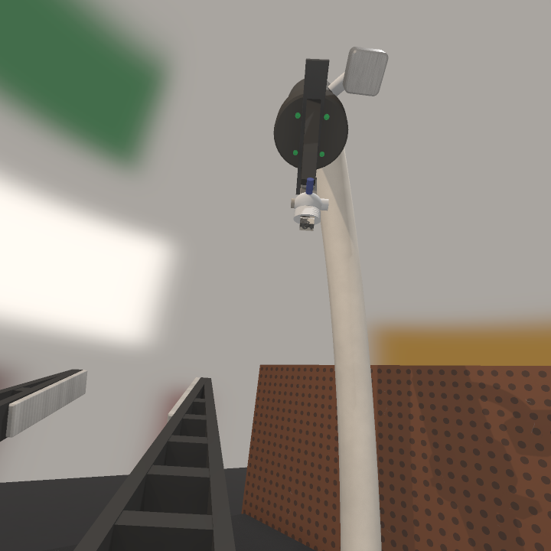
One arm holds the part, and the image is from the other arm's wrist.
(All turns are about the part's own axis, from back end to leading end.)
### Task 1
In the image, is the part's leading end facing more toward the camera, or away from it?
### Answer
Toward
